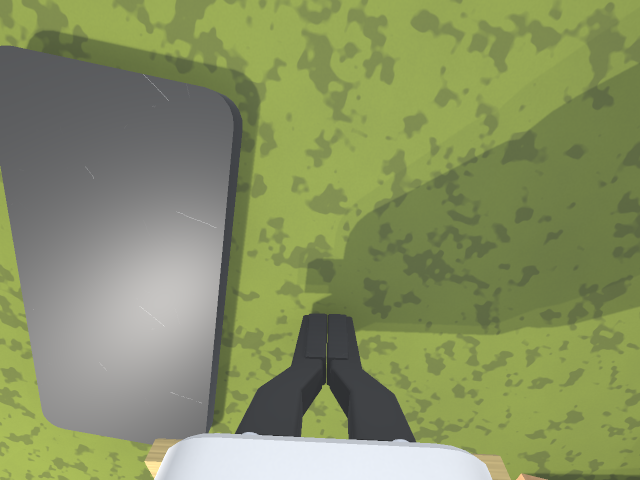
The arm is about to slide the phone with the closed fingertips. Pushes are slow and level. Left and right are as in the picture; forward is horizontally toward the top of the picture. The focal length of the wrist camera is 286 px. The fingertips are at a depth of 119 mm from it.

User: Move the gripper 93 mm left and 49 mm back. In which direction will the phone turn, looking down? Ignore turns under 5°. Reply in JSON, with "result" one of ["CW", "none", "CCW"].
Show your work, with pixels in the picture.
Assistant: The push goes from (327, 327) to (134, 407).
In the picture, it goes mostly left.
The center of mass is at (127, 291).
The push's line passes below the center of mass.
Pushing left, below the center of mass, turns it clockwise.
Answer: {"result": "CW"}

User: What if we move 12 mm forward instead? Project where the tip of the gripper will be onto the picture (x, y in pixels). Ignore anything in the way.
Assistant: (327, 302)
